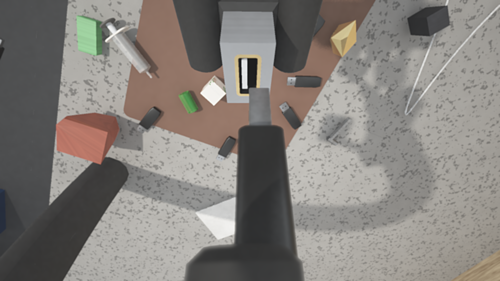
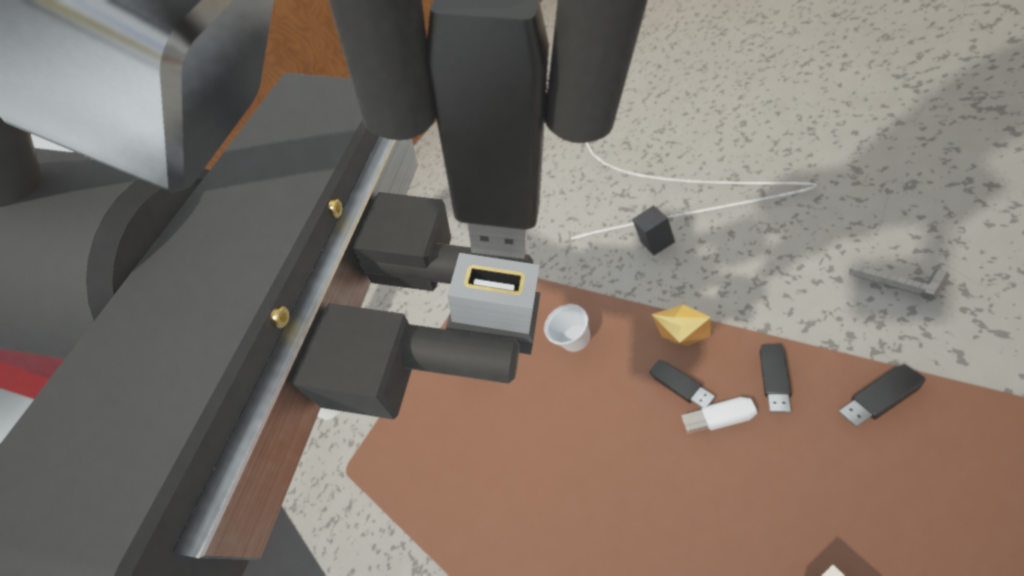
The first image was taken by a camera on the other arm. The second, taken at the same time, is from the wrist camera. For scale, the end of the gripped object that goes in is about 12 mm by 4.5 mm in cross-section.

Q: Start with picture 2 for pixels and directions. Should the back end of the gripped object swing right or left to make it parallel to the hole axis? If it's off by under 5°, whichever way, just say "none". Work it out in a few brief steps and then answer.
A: Tip at [499, 248]
50 mm back along its center line: [485, 8]
If it were straight, that would be at [504, 9]
The difference has a component of 19.2 px left
At about 7.82 px/mm, that's 19.2 / 7.82 = 2.5 mm
Its back end leans asin(2.5 / 50) = 3° that way, so its tip points right
Answer: none
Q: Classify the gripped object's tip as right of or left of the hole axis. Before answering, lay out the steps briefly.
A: Tip at [499, 248], hole at [494, 279]
Gap along the axis ≈ 9.3 mm
Pushed straight in, it lands at [498, 271]
Its miss has a component of 4.1 px right
Scale that way ≈ 4.15 px/mm
Offset = 4.1 / 4.15 = 1.0 mm
Answer: Right
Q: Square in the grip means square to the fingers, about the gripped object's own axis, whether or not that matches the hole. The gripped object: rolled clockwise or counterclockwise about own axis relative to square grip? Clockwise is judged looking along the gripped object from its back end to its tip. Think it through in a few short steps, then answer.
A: Across its tip, its midline runs from [473, 245] to [525, 251]
Square in the fingers, that would run from [472, 249] to [526, 247]
So it's rolled about 10° clockwise
Answer: Clockwise
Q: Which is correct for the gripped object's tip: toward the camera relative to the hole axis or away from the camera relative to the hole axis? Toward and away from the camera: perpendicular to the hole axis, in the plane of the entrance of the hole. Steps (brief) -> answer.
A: Picture 2: tip at [499, 248], hole at [494, 279]
Picture 1: tip at [258, 105], hole at [247, 77]
Let g be the gap along the axis, d the offset away from picture 2's camera, and s the offset to the right in picture 2
s ≈ 1.0 mm
In picture 2 it looks 7.1 mm out along the axis: 0.55 g + 0.83 d - 0.01 s = 7.1
In picture 1 it looks 6.7 mm out along the axis: 0.67 g - 0.12 d + 0.73 s = 6.7
Solving: g = 9.3 mm, d = 2.4 mm
Answer: Away
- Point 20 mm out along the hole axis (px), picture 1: [248, 142]
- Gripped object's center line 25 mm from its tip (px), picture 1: [261, 208]
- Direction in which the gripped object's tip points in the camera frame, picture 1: [-0.01, -0.83, 0.56]
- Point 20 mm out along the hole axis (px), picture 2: [495, 224]
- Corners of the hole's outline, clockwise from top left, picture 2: [471, 267], [521, 275], [518, 292], [467, 284]
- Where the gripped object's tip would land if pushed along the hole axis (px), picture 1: [257, 79]
